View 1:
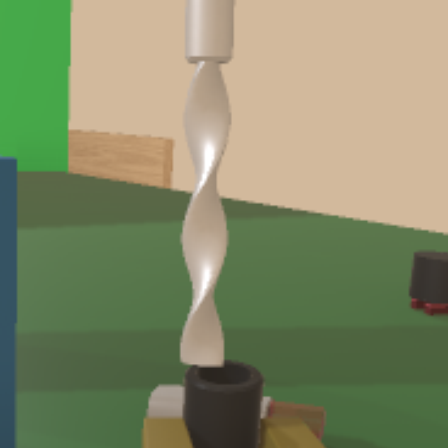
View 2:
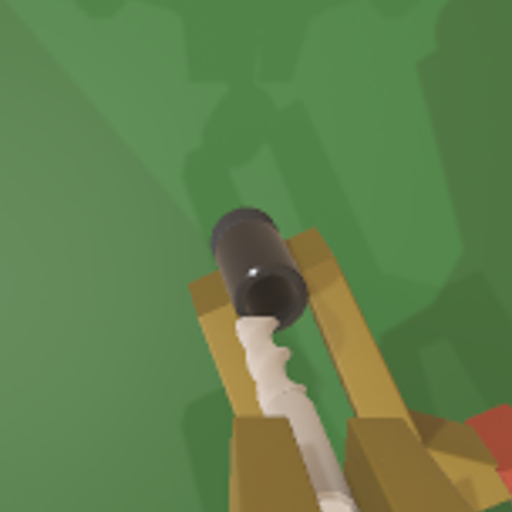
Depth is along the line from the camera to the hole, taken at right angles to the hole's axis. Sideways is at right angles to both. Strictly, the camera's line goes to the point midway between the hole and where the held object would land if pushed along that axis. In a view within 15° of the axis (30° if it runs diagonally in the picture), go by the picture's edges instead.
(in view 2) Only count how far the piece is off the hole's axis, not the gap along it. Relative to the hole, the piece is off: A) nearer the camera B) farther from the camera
B
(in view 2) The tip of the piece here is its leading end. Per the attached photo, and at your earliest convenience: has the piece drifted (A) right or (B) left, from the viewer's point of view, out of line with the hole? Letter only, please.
B
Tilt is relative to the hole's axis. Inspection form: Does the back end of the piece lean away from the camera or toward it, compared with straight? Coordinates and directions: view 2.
The back end leans 10° toward the camera.
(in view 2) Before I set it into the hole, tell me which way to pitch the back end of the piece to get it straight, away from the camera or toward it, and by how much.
Away from the camera by 10°
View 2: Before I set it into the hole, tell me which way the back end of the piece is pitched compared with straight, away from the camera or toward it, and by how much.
Toward the camera by 10°
